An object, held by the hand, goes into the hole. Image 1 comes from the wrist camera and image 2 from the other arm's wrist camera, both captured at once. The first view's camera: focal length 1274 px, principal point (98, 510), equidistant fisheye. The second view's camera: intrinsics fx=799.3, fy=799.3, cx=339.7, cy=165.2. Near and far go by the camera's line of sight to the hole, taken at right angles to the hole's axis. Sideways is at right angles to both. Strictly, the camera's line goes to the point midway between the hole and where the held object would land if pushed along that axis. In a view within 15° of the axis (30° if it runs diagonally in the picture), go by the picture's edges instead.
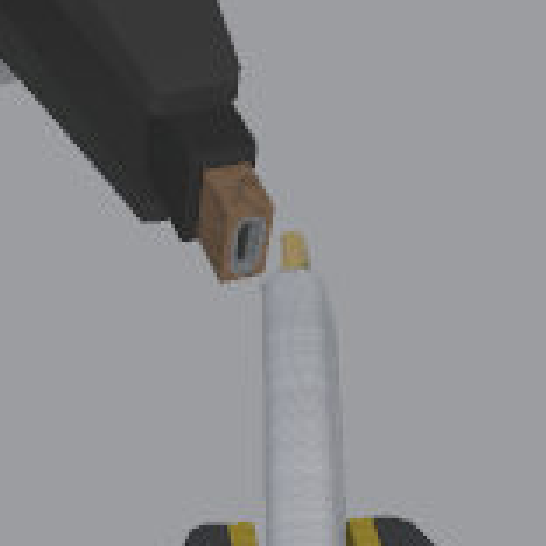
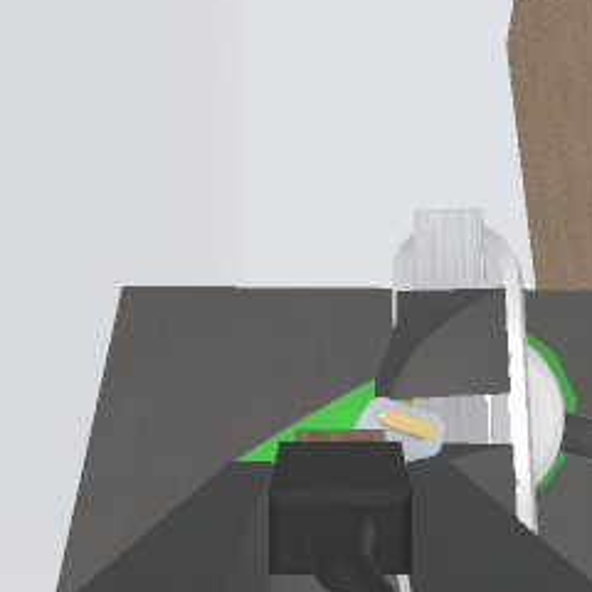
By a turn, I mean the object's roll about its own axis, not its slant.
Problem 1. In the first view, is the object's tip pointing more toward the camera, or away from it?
away

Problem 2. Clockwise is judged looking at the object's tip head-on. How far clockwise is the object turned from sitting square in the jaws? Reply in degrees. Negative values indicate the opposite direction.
18

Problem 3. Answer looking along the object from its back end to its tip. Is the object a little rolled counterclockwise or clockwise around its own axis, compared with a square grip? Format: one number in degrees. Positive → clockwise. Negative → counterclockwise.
-18
